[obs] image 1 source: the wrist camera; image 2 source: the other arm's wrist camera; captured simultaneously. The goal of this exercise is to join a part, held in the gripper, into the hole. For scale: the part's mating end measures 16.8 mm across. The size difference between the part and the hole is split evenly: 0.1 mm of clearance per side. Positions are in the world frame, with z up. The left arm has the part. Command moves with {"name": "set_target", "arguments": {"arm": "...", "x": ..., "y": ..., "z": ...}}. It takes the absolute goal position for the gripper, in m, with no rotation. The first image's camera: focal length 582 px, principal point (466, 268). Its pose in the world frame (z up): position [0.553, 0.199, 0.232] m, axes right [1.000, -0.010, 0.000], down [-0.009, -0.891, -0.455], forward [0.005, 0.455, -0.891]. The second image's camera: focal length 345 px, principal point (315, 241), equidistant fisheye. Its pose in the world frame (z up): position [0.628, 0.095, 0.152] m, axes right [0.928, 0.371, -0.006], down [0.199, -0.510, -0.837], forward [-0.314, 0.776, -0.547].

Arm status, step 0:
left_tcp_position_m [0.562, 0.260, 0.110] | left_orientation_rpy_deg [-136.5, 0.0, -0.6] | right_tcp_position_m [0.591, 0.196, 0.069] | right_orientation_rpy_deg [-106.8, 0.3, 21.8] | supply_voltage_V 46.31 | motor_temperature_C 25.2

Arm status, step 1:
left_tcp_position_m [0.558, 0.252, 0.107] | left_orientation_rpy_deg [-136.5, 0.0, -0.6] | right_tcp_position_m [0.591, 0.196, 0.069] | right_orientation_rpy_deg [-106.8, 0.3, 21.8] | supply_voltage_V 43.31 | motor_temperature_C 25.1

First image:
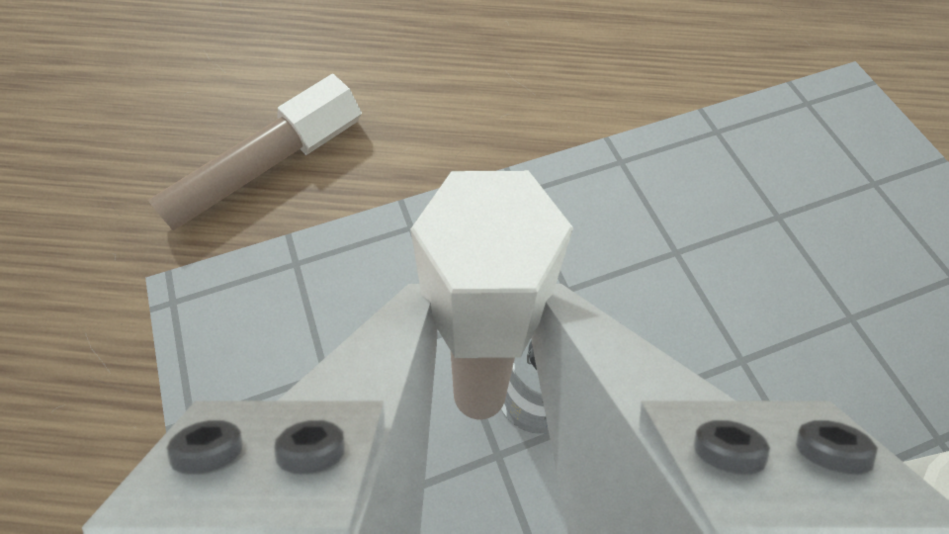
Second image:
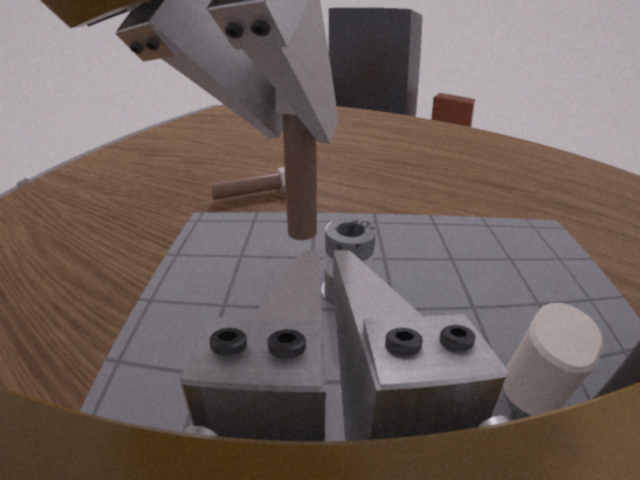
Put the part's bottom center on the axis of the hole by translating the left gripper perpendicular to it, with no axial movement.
{"name": "set_target", "arguments": {"arm": "left", "x": 0.583, "y": 0.265, "z": 0.107}}
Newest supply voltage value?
43.31 V
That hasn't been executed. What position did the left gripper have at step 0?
[0.562, 0.260, 0.110]
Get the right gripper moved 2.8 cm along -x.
{"name": "set_target", "arguments": {"arm": "right", "x": 0.563, "y": 0.196, "z": 0.069}}
